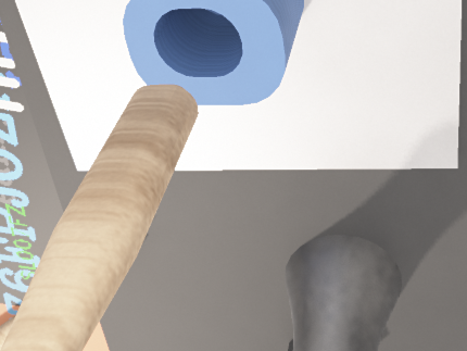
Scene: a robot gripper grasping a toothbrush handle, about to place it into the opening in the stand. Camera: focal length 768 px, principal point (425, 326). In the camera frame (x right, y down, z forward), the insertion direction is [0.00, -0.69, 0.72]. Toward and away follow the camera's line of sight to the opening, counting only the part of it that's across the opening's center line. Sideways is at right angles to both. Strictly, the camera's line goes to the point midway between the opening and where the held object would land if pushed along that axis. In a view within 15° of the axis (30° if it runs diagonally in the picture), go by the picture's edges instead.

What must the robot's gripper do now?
It's lined up and straight, so guide it straight in.
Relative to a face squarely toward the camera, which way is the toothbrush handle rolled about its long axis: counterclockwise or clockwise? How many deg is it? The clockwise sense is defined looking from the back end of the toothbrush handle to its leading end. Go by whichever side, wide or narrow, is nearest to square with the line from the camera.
Counterclockwise, 35°
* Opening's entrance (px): (198, 43)
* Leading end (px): (170, 97)
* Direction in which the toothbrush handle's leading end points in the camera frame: [0.00, -0.69, 0.72]
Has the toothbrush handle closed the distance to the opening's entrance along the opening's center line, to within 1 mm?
No
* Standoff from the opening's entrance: 22 mm
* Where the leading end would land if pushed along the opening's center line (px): (194, 49)
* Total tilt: 0°
